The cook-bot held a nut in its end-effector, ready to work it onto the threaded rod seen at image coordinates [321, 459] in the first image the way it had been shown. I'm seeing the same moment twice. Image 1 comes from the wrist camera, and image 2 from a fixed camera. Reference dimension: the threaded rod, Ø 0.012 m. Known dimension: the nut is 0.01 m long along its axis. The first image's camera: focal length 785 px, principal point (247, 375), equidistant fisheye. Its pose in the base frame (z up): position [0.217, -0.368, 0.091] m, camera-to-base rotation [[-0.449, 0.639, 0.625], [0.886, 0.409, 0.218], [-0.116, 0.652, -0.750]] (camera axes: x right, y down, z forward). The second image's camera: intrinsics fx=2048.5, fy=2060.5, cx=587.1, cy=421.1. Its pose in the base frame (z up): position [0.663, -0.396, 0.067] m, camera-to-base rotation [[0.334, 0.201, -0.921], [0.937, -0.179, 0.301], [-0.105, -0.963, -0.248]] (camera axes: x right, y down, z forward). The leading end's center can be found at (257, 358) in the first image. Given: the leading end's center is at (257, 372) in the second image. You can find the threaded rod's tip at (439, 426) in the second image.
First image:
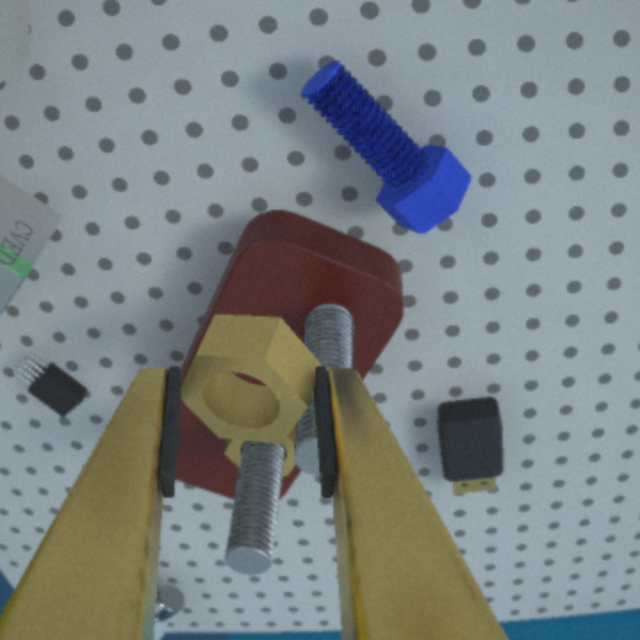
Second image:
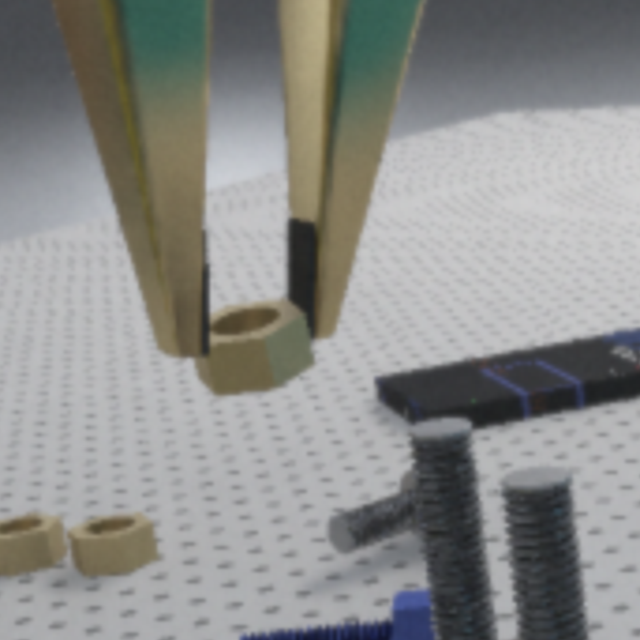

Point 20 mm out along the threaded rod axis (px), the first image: (315, 535)
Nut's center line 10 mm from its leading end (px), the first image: (241, 400)
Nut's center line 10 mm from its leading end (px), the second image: (244, 322)
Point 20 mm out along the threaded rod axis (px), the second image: (425, 315)
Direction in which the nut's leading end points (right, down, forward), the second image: [0.15, 0.90, 0.40]
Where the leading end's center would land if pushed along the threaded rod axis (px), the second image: (264, 425)
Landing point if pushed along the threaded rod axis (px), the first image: (263, 323)

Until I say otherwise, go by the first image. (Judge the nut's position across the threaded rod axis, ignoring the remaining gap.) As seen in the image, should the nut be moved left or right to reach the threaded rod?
Right

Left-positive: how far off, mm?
13.9 mm

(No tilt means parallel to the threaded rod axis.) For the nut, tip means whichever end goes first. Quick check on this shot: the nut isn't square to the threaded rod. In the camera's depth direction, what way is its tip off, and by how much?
Toward the camera, 5°

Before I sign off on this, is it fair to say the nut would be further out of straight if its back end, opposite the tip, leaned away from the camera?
Yes

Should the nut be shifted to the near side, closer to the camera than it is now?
No

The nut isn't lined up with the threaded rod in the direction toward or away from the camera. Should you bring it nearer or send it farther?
Farther

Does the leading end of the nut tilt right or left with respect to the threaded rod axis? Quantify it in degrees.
Right, 9°

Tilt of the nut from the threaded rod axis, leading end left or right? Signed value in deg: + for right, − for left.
9
